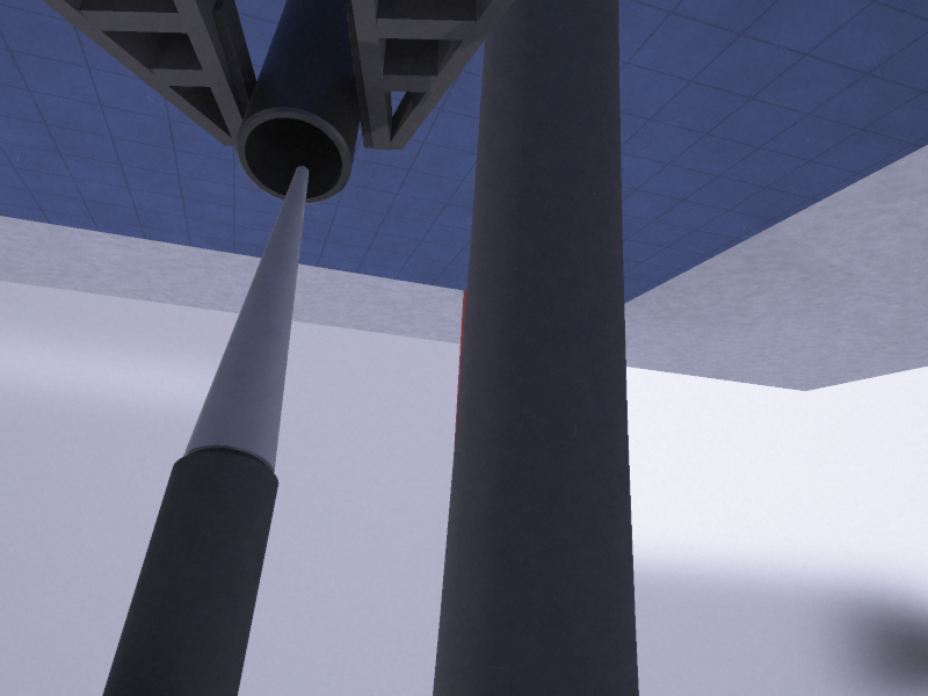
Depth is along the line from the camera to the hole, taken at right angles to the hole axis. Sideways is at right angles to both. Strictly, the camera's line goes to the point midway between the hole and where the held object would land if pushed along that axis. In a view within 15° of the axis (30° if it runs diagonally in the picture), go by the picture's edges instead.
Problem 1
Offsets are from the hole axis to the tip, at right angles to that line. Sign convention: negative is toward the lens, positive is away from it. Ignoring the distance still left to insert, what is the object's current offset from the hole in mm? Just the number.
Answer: 1
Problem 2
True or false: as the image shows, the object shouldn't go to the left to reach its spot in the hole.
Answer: False
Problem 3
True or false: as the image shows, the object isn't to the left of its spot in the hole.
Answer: True
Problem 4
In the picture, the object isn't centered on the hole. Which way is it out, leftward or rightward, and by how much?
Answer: Rightward, 1 mm
